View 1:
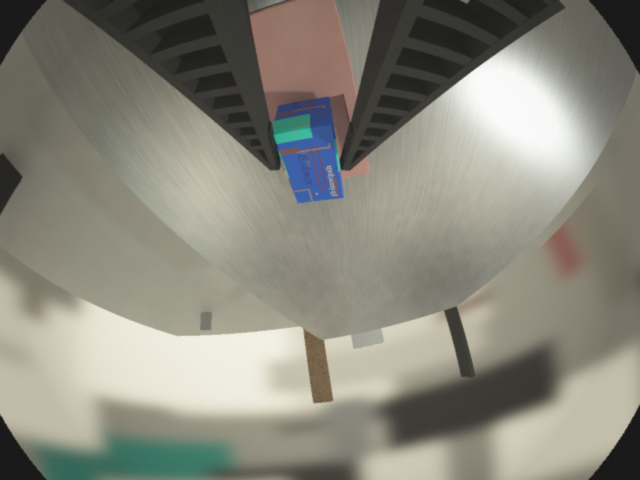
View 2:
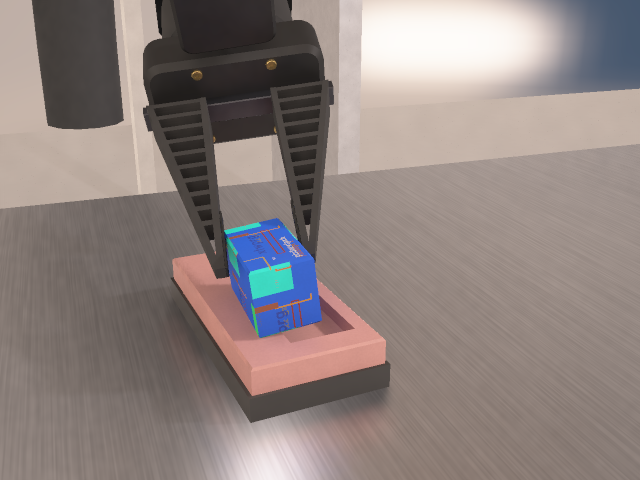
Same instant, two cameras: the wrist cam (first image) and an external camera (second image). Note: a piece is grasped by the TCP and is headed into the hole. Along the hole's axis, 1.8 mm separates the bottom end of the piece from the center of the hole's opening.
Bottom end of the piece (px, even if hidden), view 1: [312, 136]
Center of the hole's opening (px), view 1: [329, 137]
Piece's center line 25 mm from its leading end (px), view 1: [312, 167]
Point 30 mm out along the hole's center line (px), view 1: [340, 172]
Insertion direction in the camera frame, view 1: [-0.14, -0.83, 0.54]
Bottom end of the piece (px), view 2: [274, 305]
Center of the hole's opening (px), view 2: [298, 310]
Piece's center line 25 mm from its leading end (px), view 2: [265, 247]
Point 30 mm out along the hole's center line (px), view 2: [297, 238]
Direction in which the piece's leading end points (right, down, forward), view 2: [0.12, 0.91, 0.41]
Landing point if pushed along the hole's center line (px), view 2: [274, 309]
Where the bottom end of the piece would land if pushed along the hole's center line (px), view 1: [311, 135]
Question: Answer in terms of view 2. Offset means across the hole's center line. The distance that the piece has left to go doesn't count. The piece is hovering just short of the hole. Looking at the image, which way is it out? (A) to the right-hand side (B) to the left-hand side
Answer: B
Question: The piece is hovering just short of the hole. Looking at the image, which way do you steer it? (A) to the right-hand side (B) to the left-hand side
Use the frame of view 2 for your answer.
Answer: A
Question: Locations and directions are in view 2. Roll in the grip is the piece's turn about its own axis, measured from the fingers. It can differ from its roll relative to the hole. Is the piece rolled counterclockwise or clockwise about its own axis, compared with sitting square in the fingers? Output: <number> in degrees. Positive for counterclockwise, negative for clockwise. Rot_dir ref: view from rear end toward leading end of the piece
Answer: 12
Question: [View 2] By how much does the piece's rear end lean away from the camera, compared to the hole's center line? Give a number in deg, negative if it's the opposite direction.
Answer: -3
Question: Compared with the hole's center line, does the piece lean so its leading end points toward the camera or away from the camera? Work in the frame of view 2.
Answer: Away
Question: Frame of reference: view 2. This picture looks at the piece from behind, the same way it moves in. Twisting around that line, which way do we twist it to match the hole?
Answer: Counterclockwise.
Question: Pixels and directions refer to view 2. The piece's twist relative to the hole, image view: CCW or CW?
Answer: CW
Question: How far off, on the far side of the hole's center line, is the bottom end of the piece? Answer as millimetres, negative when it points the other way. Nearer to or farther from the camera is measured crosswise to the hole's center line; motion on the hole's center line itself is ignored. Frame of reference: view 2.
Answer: 1.2
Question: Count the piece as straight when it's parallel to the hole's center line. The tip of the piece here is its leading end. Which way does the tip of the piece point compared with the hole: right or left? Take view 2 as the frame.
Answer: Right
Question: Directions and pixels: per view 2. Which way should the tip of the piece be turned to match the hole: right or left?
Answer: Left
